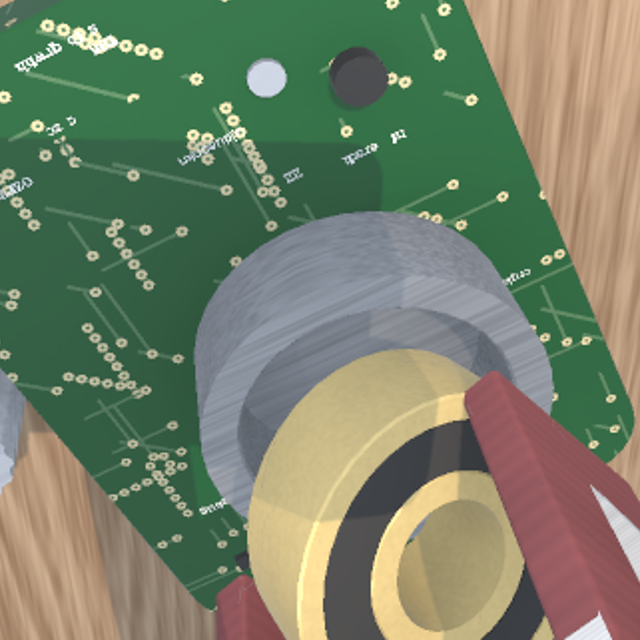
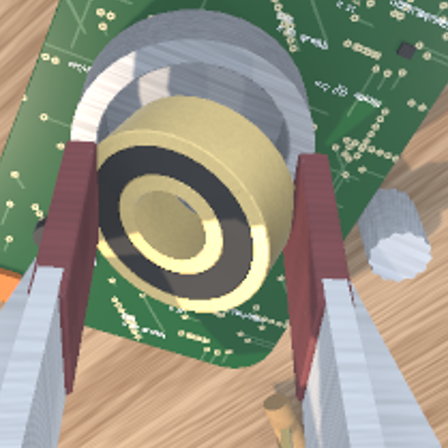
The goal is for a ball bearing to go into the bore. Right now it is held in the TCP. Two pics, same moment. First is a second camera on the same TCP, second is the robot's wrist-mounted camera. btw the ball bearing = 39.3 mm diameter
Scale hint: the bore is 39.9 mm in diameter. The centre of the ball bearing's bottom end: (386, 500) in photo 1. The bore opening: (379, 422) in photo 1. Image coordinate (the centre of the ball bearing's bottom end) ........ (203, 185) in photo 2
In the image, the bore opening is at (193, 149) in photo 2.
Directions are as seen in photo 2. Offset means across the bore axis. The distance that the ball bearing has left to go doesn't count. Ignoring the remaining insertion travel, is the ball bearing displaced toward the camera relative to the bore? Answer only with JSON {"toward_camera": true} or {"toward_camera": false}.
{"toward_camera": false}
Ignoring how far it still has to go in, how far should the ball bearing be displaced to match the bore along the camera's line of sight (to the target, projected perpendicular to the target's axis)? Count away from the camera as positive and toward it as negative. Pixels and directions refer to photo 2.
-0.9 mm
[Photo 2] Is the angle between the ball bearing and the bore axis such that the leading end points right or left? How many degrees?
26° right
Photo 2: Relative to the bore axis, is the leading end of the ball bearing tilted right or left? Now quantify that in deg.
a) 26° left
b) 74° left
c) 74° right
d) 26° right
d
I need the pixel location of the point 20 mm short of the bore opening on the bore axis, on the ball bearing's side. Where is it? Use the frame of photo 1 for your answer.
(423, 556)
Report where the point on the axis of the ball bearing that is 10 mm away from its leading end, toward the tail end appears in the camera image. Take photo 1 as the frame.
(432, 545)
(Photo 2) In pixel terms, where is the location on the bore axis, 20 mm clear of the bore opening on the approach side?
(191, 209)
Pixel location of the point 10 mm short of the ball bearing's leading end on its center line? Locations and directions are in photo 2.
(179, 214)
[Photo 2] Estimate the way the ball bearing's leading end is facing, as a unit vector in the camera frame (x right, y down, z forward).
[0.41, -0.41, 0.82]
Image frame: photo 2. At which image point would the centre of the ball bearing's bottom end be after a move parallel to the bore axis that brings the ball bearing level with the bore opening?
(203, 153)
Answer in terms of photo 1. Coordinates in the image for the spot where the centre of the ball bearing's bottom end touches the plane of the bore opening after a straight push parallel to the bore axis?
(364, 429)
